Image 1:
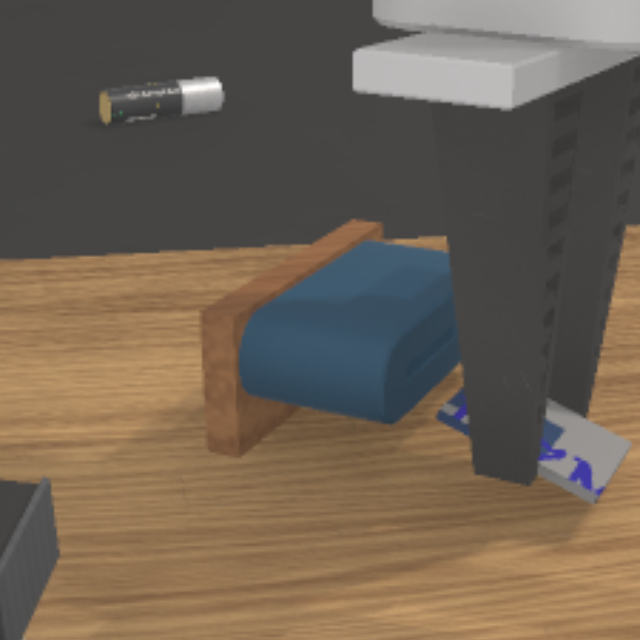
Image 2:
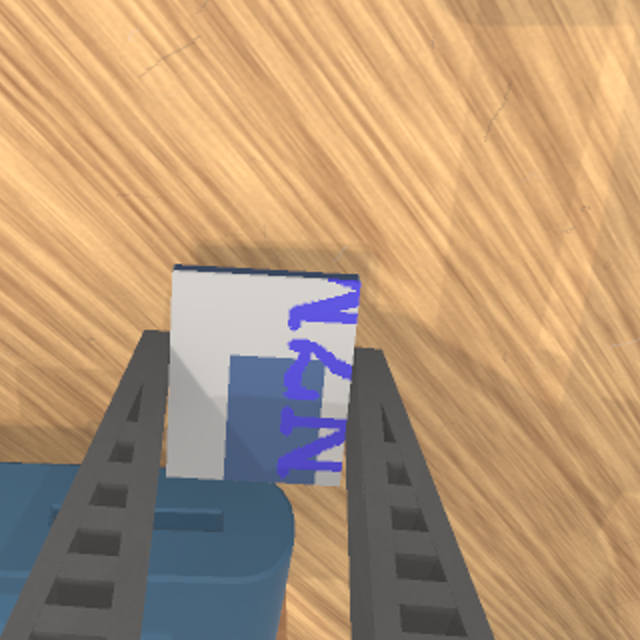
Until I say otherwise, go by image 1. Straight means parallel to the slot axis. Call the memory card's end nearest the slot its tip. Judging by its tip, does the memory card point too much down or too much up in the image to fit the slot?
up

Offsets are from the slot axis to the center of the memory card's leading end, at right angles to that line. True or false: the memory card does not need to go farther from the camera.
False

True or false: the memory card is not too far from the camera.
True

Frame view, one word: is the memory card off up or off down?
down

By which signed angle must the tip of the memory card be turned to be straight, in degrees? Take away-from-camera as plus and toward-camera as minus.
+9°

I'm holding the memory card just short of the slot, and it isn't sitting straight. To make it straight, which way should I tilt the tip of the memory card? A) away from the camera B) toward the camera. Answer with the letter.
A
